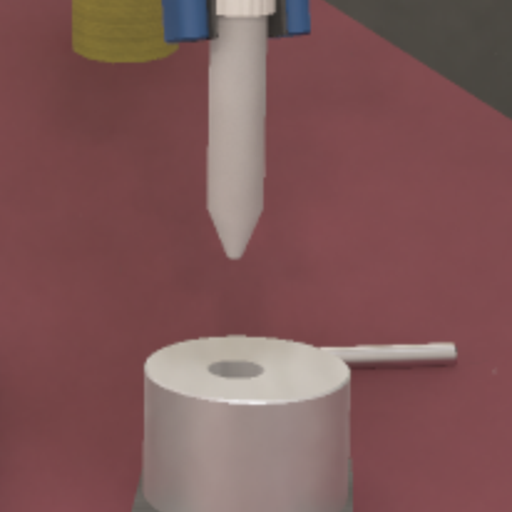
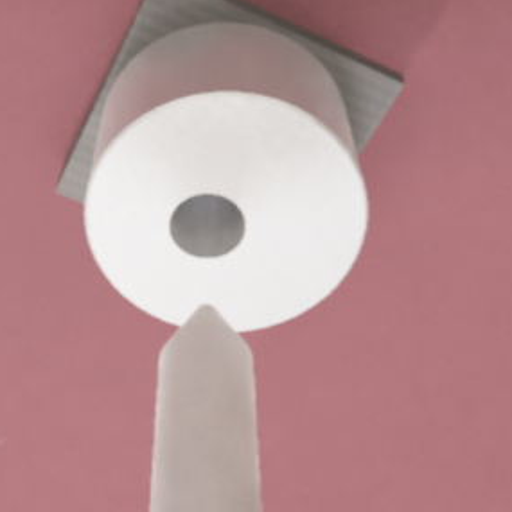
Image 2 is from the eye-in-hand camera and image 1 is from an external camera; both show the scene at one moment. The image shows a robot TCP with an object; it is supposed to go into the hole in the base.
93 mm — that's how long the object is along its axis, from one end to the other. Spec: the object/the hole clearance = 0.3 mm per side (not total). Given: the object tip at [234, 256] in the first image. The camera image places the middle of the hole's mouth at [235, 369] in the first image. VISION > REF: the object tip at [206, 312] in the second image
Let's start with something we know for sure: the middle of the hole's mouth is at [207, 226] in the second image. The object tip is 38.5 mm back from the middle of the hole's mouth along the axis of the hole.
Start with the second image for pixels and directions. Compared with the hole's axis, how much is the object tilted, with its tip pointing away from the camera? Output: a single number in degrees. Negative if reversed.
0.0

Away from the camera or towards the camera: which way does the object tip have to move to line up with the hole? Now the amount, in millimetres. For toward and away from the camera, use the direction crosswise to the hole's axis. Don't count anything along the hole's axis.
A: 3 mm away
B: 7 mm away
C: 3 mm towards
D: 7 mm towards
A

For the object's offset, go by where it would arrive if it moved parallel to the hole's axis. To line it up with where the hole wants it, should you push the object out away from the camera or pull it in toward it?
Push out
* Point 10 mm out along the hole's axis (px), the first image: [236, 340]
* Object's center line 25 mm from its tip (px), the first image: [235, 183]
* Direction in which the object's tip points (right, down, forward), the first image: [0.00, 0.99, 0.15]
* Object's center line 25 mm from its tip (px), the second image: [206, 389]
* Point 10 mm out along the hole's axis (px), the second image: [207, 249]
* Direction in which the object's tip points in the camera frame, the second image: [0.00, -0.56, 0.83]
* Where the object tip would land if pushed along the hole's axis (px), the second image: [206, 218]
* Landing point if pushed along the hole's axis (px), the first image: [232, 367]

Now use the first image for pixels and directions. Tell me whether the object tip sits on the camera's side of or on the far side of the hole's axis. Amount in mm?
2 mm to the far side

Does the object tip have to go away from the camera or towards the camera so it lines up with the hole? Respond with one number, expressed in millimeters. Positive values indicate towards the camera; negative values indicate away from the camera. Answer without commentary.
2

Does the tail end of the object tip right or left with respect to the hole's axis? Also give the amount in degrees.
0.0°
